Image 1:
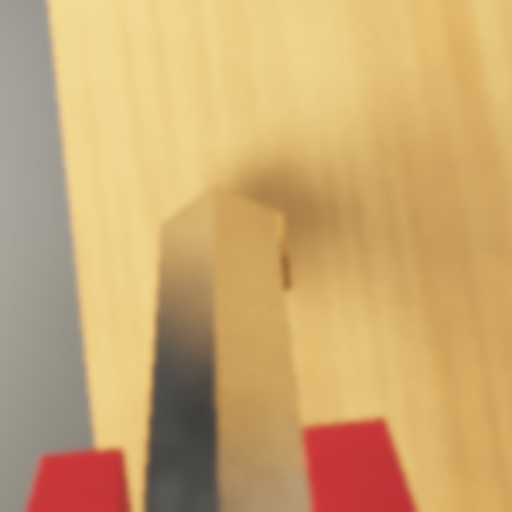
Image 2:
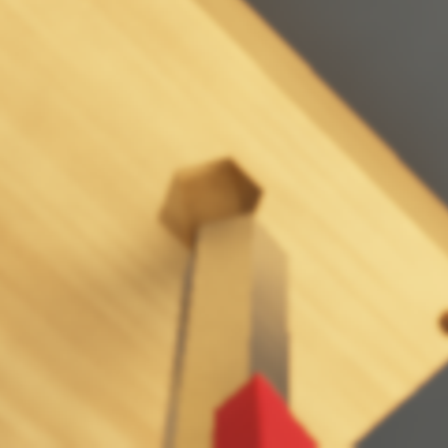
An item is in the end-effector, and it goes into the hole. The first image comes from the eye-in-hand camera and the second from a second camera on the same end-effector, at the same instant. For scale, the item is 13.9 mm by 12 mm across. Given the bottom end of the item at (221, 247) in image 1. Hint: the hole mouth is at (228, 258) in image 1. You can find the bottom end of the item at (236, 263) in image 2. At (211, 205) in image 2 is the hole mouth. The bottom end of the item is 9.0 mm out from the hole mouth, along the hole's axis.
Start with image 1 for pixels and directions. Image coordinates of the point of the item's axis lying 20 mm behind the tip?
(225, 354)
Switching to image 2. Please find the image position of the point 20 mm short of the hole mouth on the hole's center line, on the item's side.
(231, 310)
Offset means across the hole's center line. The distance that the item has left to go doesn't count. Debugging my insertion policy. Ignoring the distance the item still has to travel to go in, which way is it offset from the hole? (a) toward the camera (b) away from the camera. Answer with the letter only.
b
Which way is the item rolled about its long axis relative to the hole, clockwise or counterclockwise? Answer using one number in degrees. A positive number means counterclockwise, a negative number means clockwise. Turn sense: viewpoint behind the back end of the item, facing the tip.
0
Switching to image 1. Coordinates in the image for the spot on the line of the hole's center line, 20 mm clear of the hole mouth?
(224, 306)
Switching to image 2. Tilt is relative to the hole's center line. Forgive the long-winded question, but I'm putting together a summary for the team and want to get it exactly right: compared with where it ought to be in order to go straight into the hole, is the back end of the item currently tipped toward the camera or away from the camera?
Toward
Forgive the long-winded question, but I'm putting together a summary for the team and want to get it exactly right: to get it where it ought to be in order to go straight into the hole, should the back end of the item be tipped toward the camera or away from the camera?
Away
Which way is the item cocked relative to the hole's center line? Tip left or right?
right
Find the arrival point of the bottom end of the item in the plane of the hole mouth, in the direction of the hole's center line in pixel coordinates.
(226, 218)
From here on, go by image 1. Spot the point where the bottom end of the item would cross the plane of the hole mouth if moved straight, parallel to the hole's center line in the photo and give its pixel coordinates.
(223, 228)
